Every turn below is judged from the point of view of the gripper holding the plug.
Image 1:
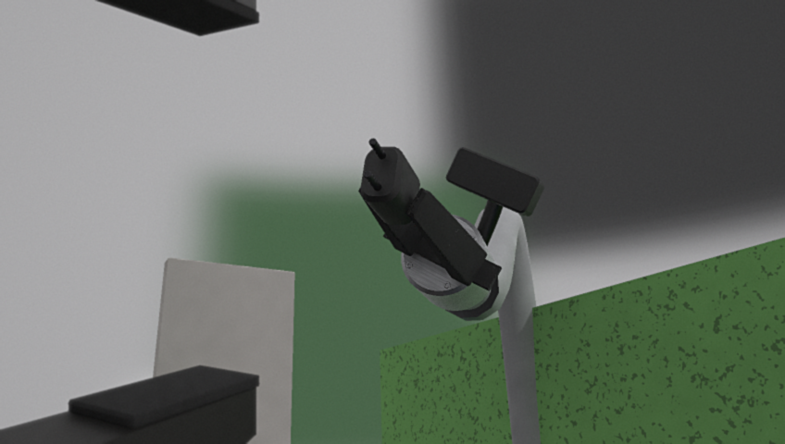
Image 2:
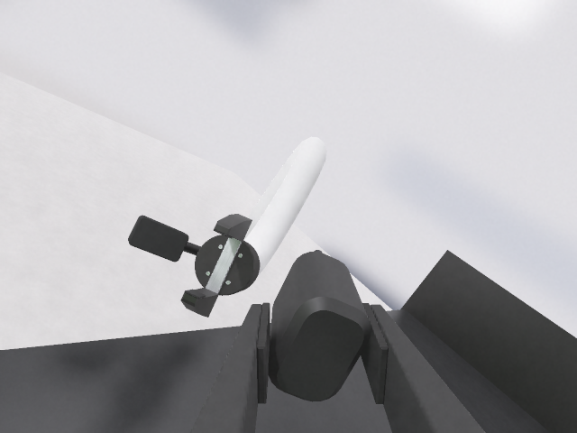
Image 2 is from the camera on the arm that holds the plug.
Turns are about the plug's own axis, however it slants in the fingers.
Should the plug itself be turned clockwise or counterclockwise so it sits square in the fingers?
Counterclockwise
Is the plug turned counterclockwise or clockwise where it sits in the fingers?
Clockwise
